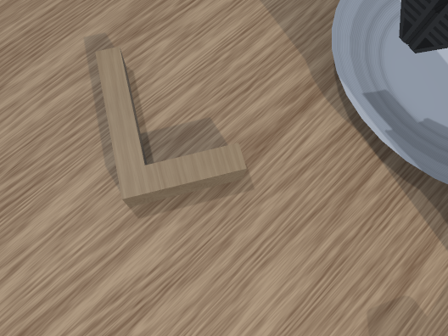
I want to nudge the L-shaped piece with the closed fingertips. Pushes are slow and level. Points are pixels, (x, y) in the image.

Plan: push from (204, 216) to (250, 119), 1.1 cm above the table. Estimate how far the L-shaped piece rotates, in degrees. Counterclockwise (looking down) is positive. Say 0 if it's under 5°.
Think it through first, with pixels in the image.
In the image, it goes mostly up.
The center of mass is at (148, 140).
The push's line passes right of the center of mass.
Pushing up, right of the center of mass, turns it counterclockwise.
Answer: 35
